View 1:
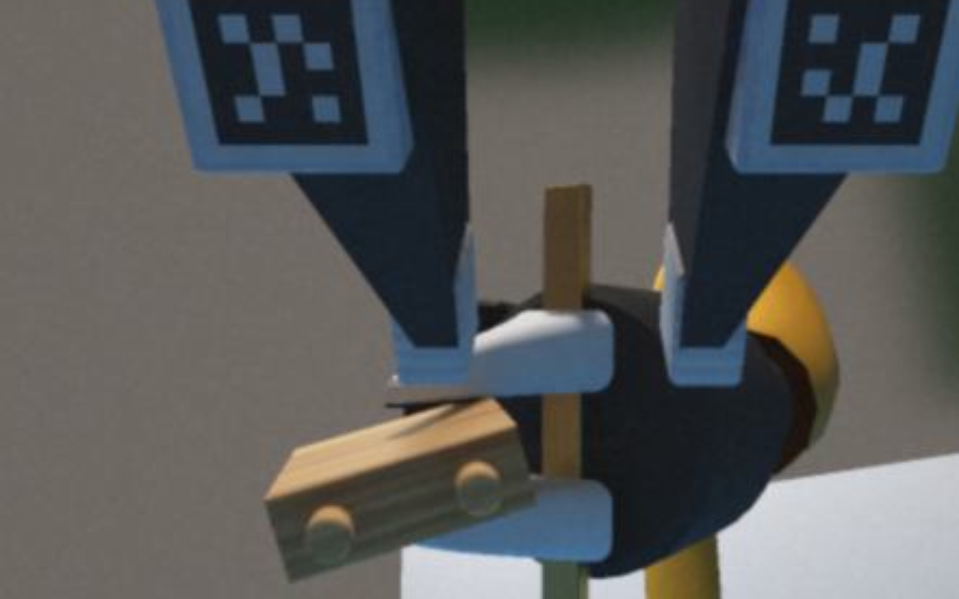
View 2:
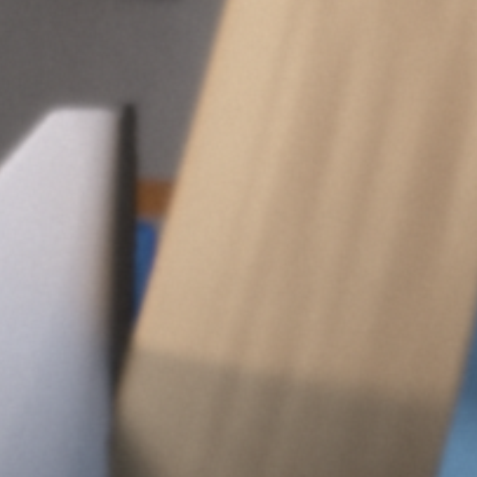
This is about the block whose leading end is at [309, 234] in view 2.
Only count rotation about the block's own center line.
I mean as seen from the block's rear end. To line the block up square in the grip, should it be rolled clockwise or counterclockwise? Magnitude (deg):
16° counterclockwise

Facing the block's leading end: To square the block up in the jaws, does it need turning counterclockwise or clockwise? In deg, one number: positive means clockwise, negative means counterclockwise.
16
